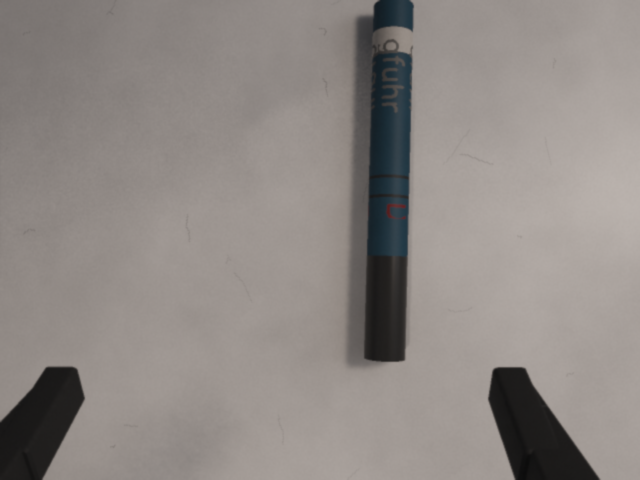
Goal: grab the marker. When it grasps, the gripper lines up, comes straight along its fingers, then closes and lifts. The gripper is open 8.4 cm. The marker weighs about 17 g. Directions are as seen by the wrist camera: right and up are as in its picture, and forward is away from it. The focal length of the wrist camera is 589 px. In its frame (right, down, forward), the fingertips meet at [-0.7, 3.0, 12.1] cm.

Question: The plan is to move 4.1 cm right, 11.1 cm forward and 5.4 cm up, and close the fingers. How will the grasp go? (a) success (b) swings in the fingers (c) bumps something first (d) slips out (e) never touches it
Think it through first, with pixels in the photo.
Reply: Open fingertips: [298, 179] and [512, 178]
Their height above the table: 0.8 cm
Way in: clear.
The fingers overlap it by 1.1 cm from their tips.
Width at the pads: 1.6 cm
Once gripped, the pads press on it head-on.
Weight: about 17 g
Center of mass: [389, 181]
The pads can hold that.
Answer: a
